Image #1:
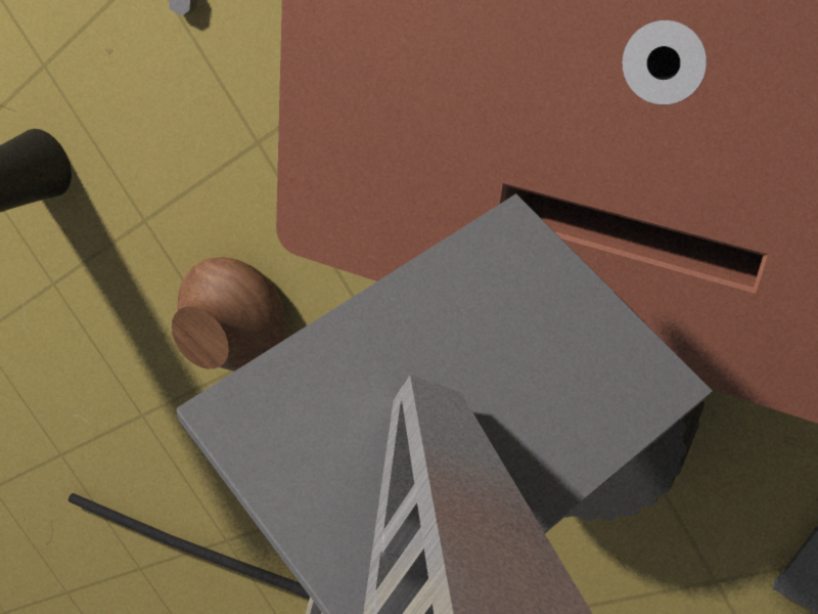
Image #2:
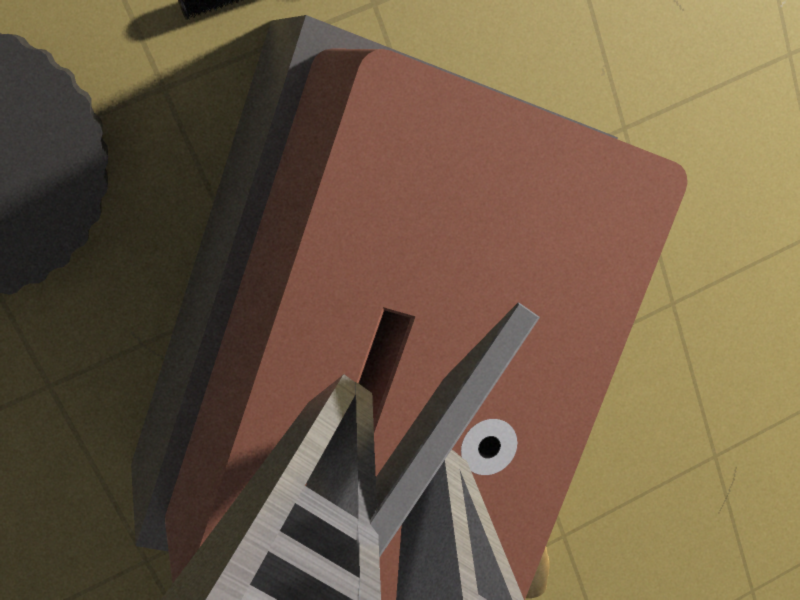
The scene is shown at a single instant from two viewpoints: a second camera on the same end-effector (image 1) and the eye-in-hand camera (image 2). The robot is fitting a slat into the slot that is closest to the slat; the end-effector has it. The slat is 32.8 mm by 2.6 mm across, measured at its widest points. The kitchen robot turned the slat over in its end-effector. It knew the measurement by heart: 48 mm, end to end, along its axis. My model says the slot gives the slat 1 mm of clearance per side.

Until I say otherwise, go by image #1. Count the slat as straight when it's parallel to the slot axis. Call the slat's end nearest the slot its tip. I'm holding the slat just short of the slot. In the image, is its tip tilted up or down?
Up
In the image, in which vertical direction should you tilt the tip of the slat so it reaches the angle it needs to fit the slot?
Down
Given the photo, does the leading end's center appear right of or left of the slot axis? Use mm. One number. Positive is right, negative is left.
+2.5
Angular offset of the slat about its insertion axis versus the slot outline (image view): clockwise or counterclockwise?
clockwise
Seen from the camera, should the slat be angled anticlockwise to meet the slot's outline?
Yes
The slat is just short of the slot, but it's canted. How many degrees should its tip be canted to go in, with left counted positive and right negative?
+25°
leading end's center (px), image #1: (607, 292)
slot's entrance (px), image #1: (624, 236)
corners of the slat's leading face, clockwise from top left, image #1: (517, 193), (713, 389), (704, 399), (512, 205)
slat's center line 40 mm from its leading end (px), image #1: (337, 488)
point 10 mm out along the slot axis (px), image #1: (603, 264)
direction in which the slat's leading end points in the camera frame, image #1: [0.77, -0.50, 0.40]
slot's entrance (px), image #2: (362, 416)
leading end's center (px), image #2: (387, 476)
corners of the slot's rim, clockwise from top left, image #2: (384, 310), (411, 318), (340, 518), (314, 512)
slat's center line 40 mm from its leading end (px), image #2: (423, 455)
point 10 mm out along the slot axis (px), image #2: (379, 441)
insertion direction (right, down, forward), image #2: [-0.29, -0.25, 0.92]
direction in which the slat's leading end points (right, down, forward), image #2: [-0.11, 0.24, 0.97]
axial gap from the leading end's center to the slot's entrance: 17.0 mm
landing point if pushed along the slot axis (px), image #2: (357, 431)
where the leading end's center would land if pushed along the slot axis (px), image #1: (643, 240)
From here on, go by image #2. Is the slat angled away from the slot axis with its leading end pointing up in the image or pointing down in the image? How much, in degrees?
down, 29°
